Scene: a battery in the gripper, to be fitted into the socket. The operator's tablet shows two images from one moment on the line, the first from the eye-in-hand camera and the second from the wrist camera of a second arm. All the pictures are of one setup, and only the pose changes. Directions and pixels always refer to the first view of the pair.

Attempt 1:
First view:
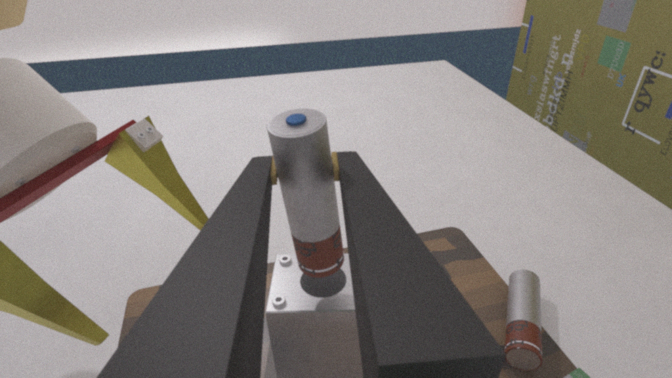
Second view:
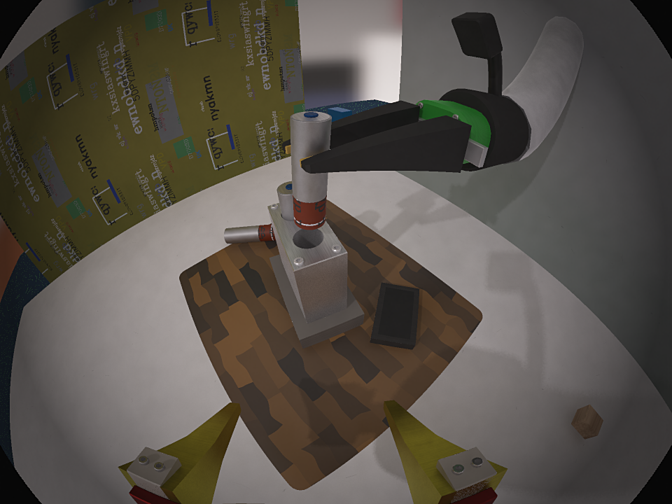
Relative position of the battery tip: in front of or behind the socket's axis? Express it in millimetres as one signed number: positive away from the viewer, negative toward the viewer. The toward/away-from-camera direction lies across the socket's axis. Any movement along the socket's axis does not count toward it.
-2.7
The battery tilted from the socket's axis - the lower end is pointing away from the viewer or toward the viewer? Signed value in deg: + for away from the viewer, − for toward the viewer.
4.0
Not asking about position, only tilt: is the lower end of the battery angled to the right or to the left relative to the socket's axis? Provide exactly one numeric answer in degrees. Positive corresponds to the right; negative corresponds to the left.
4.5
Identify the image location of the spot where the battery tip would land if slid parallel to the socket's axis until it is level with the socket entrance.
(322, 284)

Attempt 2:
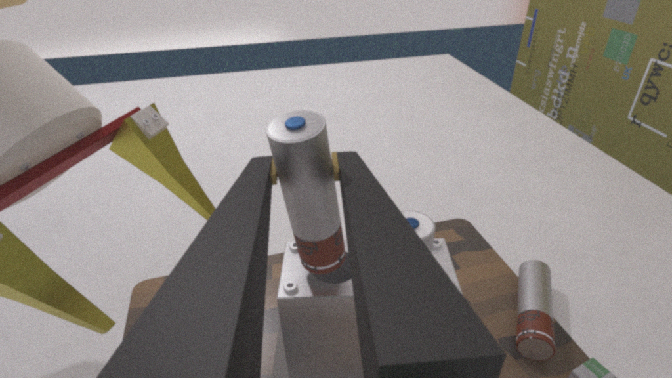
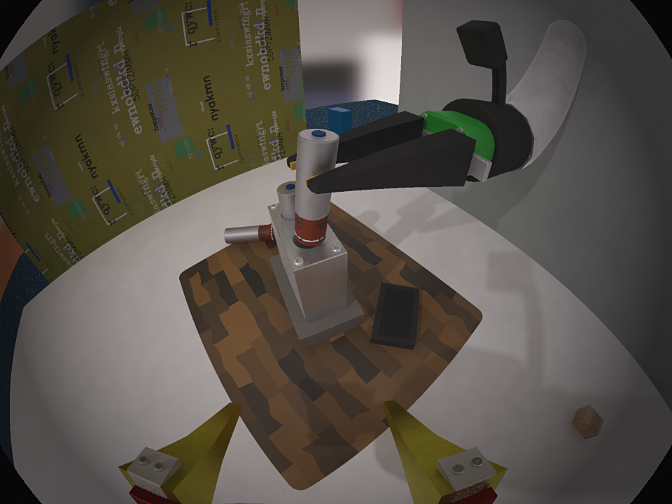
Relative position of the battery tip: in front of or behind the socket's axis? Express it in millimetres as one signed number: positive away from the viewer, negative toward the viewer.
-0.1
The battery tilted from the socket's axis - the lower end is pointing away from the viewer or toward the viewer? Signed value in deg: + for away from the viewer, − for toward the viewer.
7.1
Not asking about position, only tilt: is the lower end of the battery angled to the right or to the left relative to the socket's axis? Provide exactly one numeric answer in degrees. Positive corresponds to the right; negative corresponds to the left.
5.4
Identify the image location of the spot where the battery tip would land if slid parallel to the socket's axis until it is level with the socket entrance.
(323, 266)

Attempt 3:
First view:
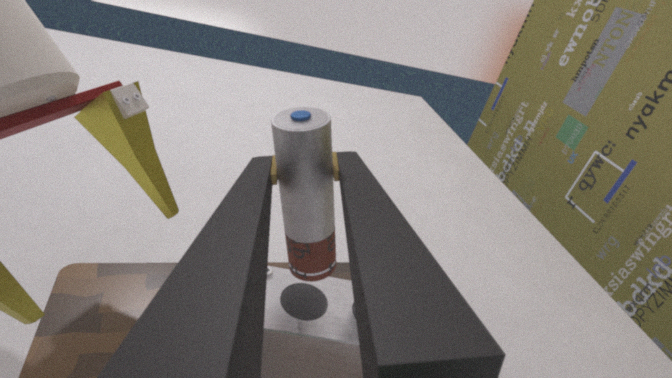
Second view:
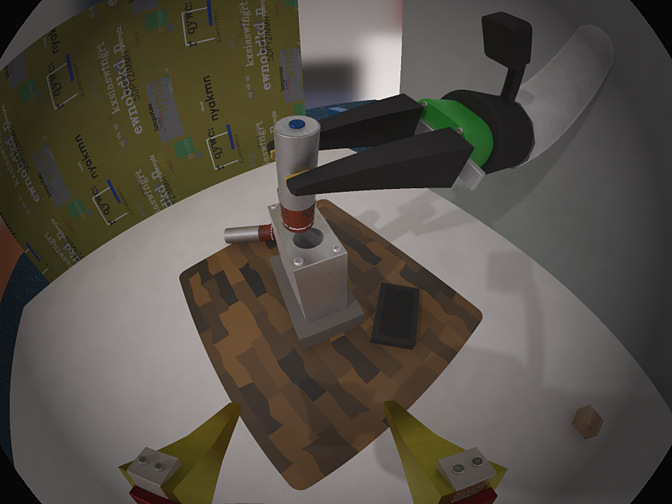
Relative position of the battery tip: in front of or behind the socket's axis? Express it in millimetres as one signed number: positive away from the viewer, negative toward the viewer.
5.0
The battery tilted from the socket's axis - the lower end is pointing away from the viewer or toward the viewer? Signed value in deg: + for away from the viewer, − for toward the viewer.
3.8
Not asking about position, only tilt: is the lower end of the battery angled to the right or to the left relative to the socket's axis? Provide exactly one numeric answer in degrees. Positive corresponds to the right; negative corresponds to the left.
15.1
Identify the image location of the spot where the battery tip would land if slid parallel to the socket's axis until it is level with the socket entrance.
(304, 292)
